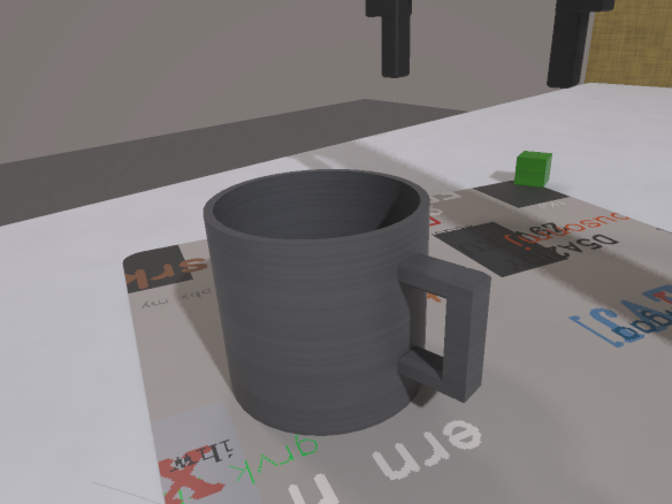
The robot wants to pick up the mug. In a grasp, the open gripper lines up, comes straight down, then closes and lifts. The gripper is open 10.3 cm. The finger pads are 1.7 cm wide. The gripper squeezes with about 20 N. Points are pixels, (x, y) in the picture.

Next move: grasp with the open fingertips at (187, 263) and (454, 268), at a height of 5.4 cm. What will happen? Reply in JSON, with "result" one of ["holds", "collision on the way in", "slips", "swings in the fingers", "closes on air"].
{"result": "holds"}
